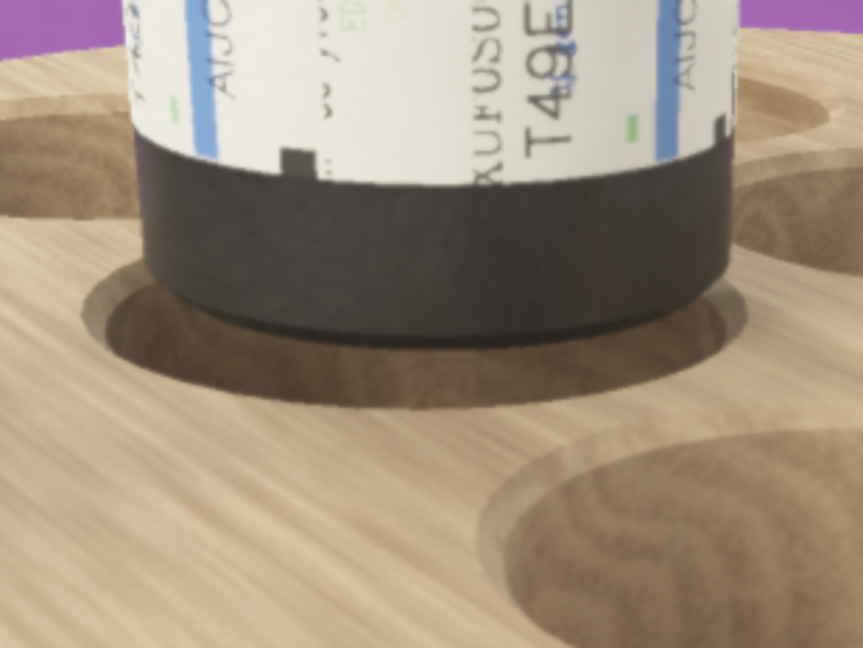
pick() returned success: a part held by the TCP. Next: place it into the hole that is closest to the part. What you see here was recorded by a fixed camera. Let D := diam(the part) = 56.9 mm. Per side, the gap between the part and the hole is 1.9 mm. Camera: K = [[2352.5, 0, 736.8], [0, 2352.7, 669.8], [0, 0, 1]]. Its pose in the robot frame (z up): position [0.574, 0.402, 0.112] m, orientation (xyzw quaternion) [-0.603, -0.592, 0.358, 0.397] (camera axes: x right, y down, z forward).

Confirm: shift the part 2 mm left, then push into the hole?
Yes. It's already straight, so go ahead.

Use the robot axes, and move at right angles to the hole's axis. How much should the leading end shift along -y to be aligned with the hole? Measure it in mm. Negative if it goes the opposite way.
2

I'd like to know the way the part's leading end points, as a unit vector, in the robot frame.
[0.00, 0.01, -1.00]

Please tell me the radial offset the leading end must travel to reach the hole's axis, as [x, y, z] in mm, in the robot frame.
[1.4, -2.0, 0.0]

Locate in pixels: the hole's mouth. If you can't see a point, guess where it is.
[420, 301]

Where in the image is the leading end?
[441, 268]

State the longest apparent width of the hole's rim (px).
624 px

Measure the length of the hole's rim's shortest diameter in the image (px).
180 px

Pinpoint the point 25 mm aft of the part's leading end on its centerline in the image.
[435, 9]

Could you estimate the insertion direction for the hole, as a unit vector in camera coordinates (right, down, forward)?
[-0.04, 0.90, 0.43]

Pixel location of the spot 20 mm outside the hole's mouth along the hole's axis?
[416, 96]

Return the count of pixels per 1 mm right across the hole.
10.3

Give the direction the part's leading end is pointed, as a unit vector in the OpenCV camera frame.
[-0.03, 0.90, 0.43]

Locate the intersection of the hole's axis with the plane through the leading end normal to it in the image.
[419, 272]

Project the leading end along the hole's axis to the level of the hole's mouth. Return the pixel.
[442, 297]
